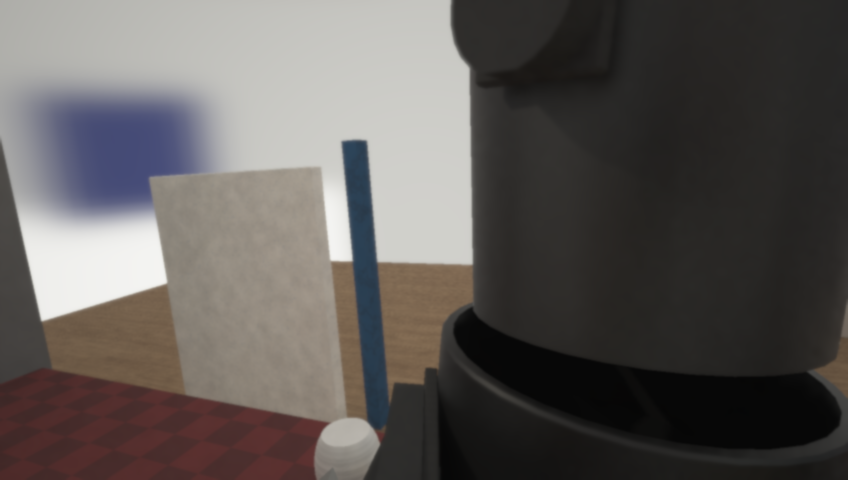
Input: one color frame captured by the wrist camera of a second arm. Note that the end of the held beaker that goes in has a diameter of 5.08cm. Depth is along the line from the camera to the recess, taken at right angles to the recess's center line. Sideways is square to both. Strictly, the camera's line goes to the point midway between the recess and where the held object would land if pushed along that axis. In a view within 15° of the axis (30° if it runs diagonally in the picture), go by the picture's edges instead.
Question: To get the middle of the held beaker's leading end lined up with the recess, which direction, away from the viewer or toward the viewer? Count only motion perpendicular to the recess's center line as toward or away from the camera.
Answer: toward
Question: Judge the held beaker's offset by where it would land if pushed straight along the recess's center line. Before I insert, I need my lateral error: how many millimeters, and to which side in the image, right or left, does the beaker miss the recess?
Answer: 0.8 mm, right
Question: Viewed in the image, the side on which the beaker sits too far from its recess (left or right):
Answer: Right
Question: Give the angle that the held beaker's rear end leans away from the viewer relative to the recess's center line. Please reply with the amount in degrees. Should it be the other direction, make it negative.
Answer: 2
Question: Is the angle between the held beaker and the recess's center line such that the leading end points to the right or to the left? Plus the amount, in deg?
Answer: right, 4°
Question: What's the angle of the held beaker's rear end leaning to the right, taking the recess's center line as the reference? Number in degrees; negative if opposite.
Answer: -4
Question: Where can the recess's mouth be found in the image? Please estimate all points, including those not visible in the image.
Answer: (617,344)
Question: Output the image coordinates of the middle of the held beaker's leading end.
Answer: (628,313)
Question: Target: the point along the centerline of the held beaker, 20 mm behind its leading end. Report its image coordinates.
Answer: (636,190)
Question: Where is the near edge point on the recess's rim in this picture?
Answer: (604,425)
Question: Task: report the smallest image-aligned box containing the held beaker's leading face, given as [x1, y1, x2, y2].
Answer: [473, 282, 837, 375]
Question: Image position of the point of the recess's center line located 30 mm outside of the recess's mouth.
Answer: (646,155)
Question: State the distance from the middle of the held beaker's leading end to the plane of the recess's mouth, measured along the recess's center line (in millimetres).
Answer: 4.7 mm
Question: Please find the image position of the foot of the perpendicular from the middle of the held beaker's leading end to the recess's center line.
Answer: (622,316)
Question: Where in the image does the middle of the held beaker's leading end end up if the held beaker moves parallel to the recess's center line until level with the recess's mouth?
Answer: (623,340)
